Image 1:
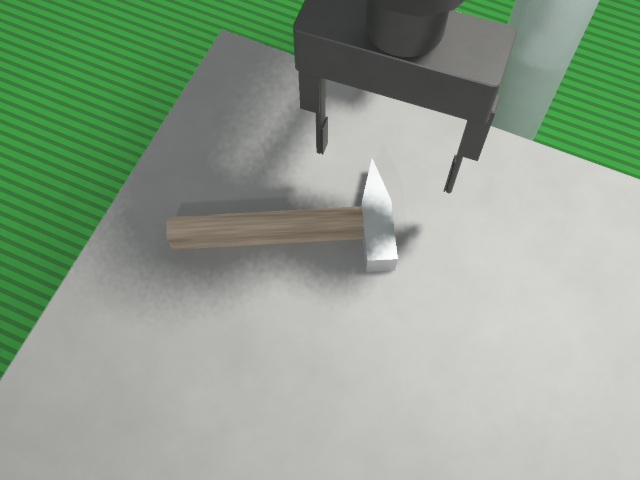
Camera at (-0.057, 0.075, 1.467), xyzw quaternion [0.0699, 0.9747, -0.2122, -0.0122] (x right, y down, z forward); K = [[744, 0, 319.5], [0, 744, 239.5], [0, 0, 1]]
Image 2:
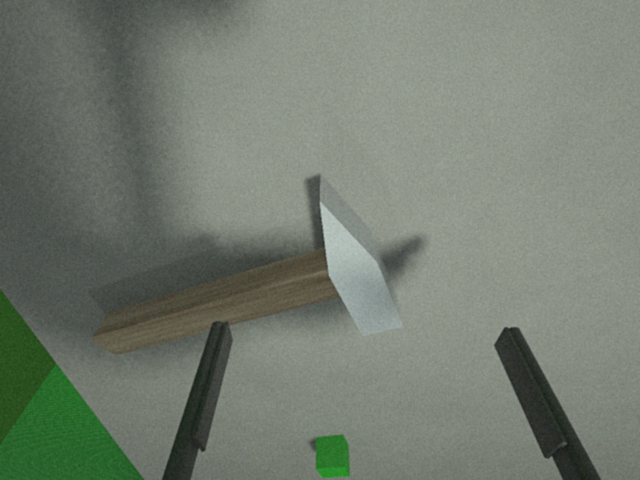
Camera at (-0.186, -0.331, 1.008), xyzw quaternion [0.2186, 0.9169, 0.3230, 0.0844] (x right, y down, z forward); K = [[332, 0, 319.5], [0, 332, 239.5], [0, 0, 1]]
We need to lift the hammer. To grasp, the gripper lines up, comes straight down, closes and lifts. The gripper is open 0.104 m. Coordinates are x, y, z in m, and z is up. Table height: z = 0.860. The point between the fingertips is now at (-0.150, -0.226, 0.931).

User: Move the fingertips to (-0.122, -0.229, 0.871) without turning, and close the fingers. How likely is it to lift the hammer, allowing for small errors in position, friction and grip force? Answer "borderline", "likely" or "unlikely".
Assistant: likely

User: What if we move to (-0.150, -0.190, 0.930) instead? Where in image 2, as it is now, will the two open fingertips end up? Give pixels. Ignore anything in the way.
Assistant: (279, 373) and (510, 377)

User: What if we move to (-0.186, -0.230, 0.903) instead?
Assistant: (310, 247) and (561, 252)

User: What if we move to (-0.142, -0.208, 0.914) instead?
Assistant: (248, 326) and (471, 330)
